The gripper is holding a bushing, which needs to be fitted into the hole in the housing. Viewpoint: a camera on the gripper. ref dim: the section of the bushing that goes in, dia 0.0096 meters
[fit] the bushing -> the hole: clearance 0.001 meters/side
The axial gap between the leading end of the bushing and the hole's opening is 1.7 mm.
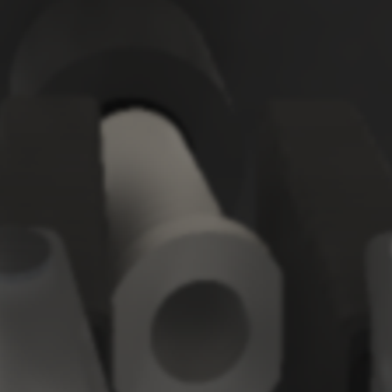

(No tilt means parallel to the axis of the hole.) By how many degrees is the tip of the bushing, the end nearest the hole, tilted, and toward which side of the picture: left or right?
6° to the left
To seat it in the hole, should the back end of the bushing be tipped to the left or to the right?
left
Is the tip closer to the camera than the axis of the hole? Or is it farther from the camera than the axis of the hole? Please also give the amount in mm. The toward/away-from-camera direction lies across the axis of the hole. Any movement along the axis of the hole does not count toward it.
1 mm closer
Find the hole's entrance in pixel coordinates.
[128, 164]
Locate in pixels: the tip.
[131, 167]
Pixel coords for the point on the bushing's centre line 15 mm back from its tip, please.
[175, 270]
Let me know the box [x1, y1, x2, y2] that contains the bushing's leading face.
[75, 110, 186, 224]
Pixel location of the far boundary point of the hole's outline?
[142, 229]
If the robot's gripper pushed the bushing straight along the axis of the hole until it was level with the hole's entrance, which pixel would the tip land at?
[129, 157]
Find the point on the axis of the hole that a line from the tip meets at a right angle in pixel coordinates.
[130, 174]
